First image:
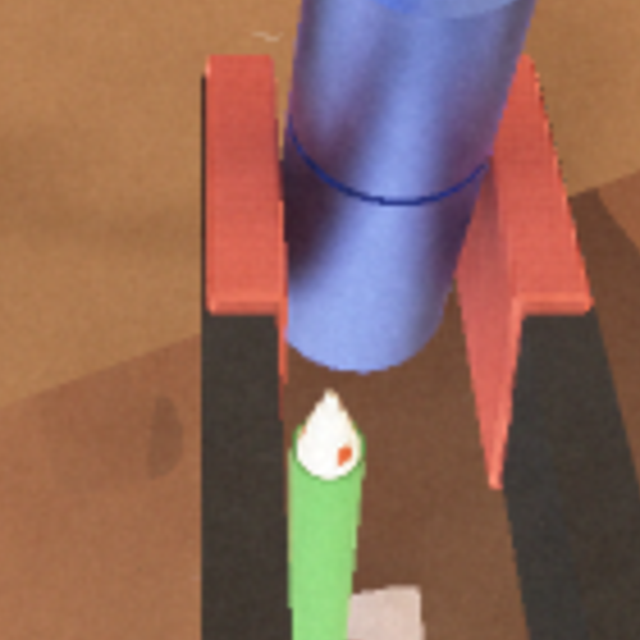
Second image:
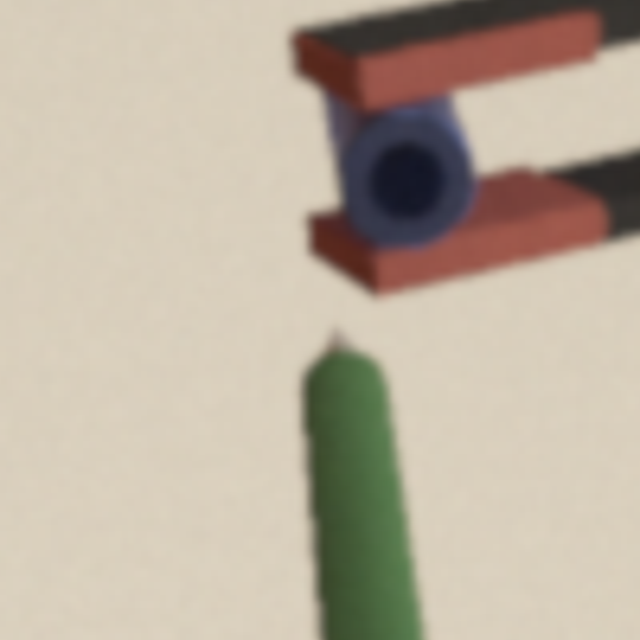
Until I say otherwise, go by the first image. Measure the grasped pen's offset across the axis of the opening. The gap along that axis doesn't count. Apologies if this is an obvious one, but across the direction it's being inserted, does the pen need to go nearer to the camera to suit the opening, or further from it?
nearer
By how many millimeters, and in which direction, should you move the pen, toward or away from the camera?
9.6 mm toward the camera
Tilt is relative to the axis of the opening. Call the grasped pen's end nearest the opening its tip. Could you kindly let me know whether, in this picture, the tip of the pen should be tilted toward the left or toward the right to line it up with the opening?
The tip should be tilted toward the right.
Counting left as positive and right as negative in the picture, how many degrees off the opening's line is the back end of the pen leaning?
-4°
